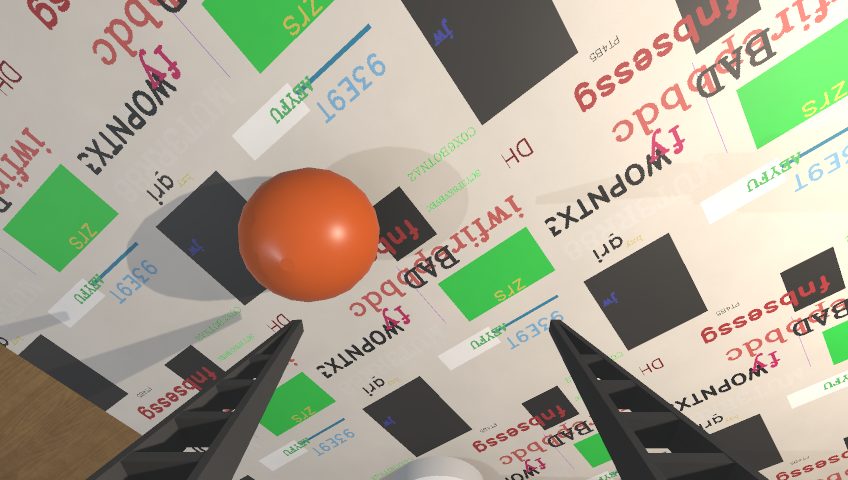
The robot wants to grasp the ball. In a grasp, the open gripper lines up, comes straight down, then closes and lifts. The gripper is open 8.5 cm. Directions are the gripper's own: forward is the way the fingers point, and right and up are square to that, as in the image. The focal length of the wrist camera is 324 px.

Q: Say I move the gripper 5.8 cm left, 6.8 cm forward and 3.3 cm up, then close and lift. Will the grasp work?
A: No

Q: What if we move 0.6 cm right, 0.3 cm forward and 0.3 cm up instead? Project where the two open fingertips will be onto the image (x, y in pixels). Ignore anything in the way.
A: (323, 313) and (565, 313)

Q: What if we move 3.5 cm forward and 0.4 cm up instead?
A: (329, 268) and (523, 268)
